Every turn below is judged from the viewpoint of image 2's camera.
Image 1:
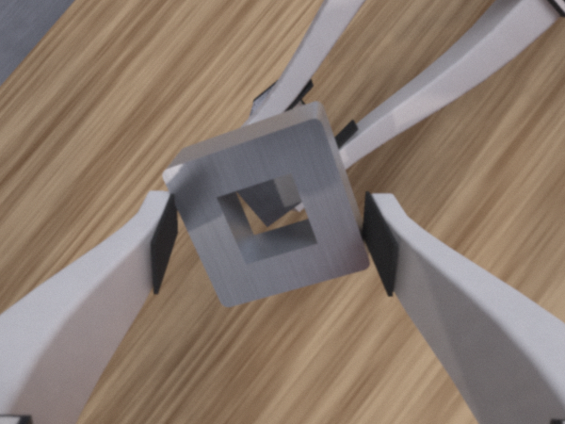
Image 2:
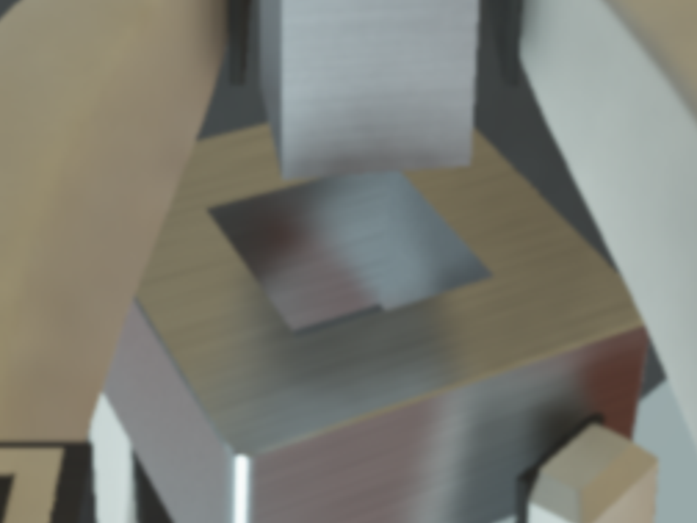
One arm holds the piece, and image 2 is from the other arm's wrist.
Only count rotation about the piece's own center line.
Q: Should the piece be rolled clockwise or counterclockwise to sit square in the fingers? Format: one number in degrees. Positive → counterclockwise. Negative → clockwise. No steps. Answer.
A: 22
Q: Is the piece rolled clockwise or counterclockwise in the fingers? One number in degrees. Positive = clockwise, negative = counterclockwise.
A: 22
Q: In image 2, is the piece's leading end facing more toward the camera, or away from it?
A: Toward
